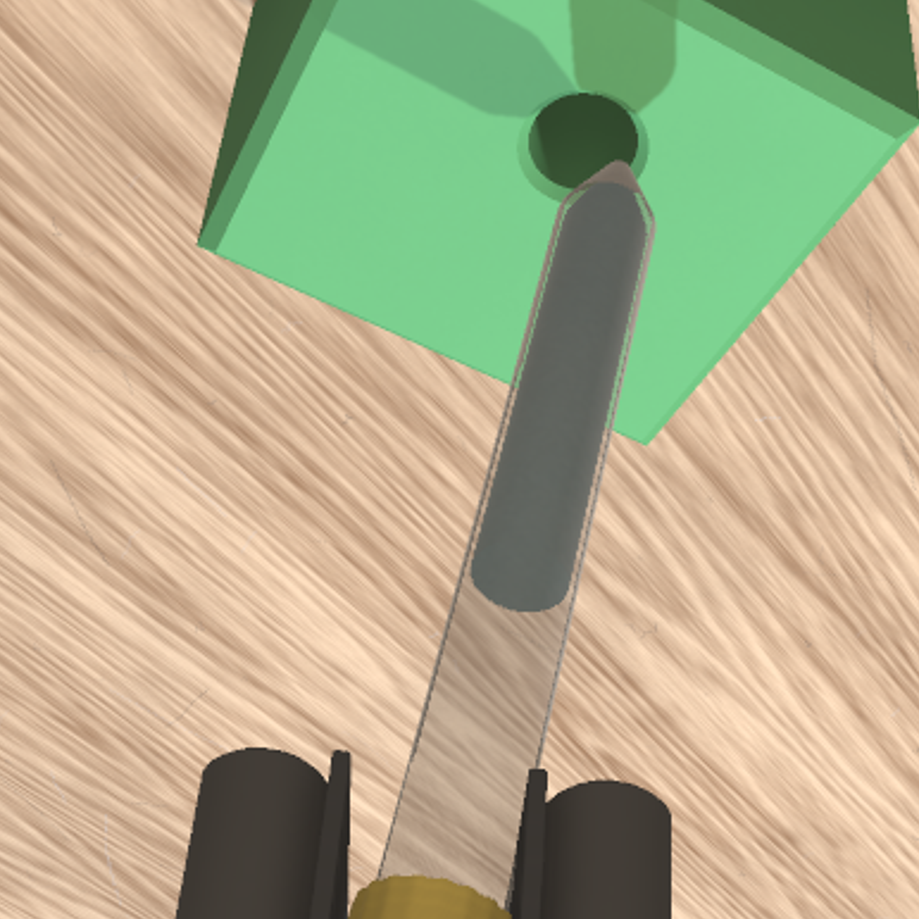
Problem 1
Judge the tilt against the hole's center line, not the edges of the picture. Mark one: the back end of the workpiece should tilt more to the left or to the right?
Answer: right

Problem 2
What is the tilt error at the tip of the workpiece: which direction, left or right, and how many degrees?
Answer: Right, 7.3°

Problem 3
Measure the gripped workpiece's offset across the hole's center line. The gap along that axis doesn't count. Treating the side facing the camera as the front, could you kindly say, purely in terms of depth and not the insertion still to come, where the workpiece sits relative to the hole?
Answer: In front of it

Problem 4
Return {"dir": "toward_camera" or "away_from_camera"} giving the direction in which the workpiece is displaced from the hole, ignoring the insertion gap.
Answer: {"dir": "toward_camera"}

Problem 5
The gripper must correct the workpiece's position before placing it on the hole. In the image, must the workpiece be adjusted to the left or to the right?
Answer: To the left

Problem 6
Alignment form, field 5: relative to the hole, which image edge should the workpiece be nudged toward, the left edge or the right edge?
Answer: Left edge

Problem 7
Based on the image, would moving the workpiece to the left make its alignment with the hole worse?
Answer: No
